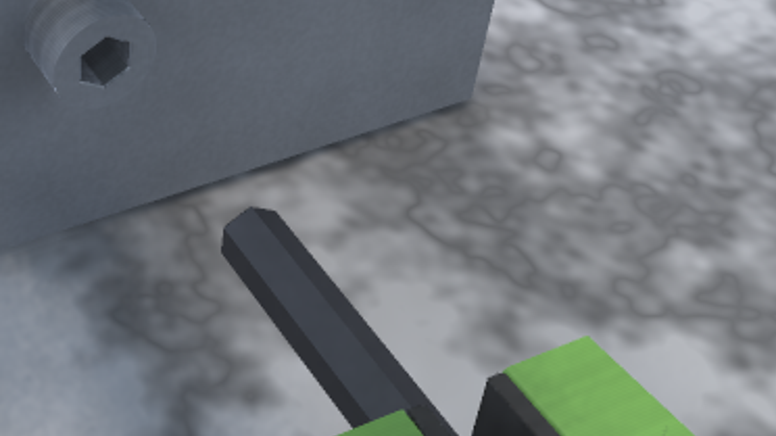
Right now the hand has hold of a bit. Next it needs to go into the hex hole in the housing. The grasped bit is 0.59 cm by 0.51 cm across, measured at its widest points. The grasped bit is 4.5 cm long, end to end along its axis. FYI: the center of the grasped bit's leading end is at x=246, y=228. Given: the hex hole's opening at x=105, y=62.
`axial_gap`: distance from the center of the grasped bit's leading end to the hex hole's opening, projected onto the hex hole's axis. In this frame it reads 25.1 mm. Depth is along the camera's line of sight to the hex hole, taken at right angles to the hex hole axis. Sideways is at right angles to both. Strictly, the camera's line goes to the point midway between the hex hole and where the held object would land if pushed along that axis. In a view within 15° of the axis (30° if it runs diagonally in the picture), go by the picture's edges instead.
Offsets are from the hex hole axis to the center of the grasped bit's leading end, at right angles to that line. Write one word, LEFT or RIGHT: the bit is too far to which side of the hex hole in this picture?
RIGHT
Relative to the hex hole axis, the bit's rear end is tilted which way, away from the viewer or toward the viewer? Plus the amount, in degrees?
0.0°
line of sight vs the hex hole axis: 47.1°
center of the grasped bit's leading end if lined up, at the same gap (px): x=237, y=233
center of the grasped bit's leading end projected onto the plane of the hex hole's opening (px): x=113, y=59
